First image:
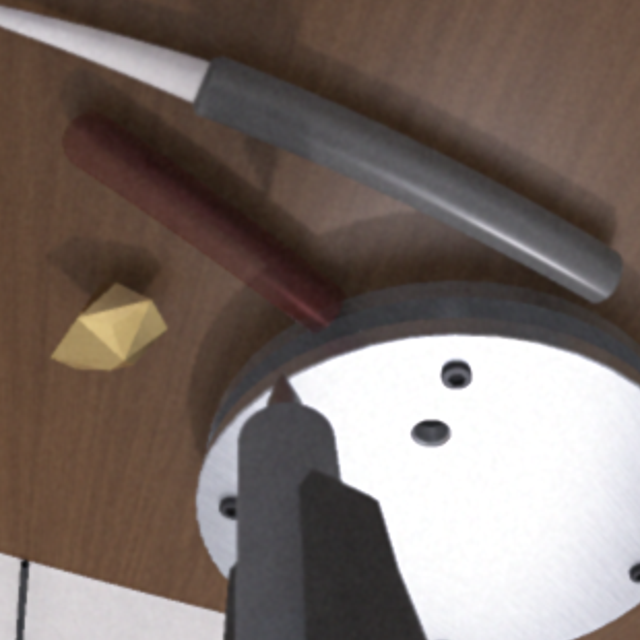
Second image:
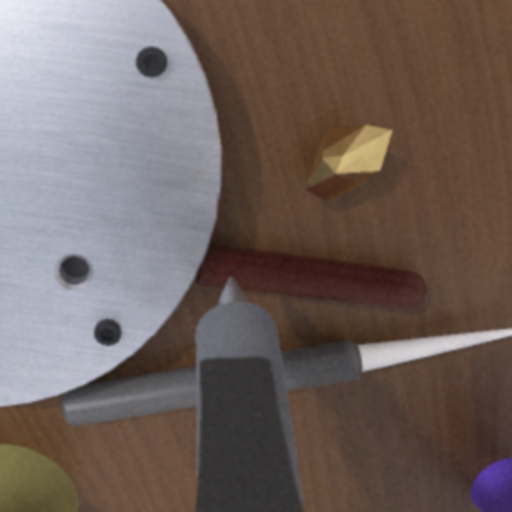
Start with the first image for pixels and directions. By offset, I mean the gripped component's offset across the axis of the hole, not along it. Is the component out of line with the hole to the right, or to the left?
left
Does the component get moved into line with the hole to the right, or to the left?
right
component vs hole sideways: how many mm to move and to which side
25.2 mm, right
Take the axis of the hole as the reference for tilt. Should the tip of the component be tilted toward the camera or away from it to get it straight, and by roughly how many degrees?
Toward the camera, 8°
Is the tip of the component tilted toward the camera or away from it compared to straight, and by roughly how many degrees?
Away from the camera, 8°
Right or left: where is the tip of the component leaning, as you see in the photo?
left
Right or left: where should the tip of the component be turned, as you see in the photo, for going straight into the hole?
right
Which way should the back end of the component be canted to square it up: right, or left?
It should be canted left.
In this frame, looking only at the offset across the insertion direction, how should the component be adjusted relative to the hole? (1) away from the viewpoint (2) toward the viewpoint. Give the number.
1
